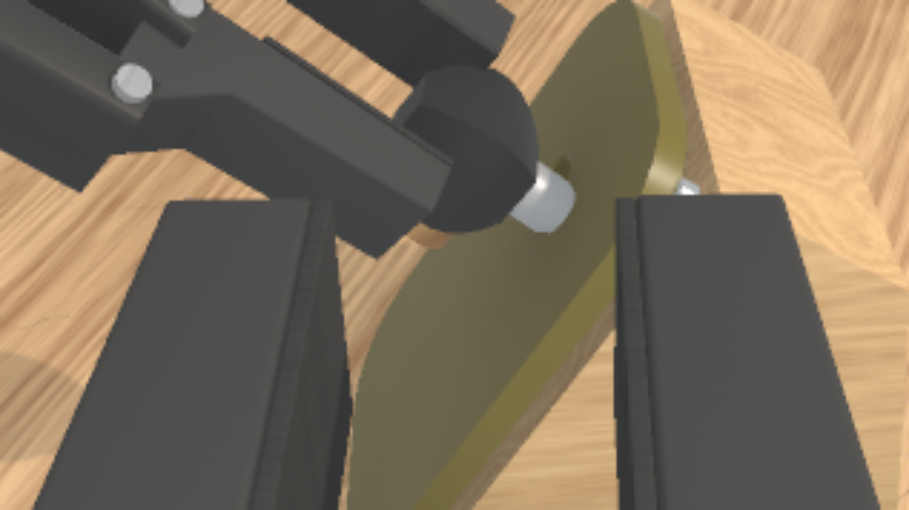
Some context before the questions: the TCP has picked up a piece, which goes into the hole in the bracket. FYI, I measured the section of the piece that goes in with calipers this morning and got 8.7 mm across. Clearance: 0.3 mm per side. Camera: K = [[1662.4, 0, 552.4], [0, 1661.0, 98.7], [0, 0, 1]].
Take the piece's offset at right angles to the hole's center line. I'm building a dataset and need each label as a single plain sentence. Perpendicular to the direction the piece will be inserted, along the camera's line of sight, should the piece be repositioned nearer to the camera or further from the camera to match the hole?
It should be repositioned further from the camera.

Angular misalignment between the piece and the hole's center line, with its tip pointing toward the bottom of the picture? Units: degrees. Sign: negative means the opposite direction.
7

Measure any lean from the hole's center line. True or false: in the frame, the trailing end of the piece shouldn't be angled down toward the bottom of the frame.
False

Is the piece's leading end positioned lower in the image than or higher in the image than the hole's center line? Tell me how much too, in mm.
3.2 mm lower

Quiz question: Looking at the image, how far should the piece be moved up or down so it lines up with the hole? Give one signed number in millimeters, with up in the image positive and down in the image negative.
+3.2 mm

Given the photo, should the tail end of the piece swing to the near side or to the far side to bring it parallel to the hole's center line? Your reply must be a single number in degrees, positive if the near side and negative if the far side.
3
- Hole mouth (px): (552, 184)
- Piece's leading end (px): (560, 212)
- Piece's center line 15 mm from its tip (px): (478, 156)
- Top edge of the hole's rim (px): (566, 157)

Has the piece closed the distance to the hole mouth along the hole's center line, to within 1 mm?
Yes
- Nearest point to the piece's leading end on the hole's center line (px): (549, 183)
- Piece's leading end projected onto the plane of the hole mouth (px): (564, 214)
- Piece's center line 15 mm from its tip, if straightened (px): (472, 168)
